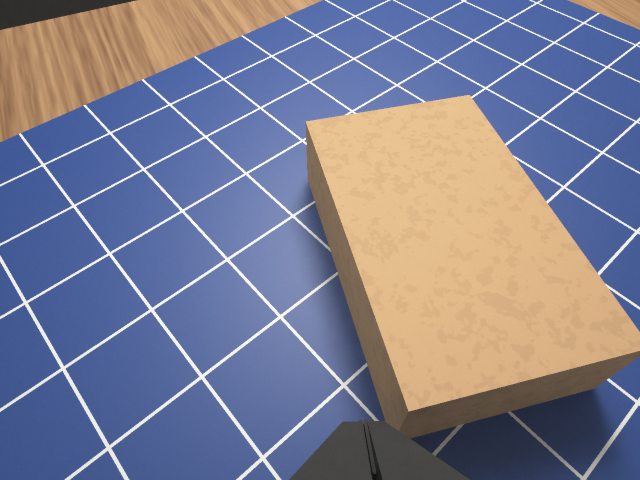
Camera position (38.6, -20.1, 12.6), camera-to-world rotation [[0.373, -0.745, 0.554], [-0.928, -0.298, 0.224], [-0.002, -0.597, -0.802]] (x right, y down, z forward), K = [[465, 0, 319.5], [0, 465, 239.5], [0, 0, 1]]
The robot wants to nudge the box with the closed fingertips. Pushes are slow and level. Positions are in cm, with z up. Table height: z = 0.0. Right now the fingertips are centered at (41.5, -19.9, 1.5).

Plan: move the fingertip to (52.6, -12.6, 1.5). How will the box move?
It slides along with almost no turn.

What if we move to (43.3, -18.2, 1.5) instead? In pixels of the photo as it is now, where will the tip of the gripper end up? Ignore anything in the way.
(320, 340)

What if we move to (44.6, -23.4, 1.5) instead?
(536, 367)

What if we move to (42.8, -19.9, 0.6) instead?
(376, 393)

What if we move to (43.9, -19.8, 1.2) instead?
(387, 343)

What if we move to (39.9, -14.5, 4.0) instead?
(79, 369)
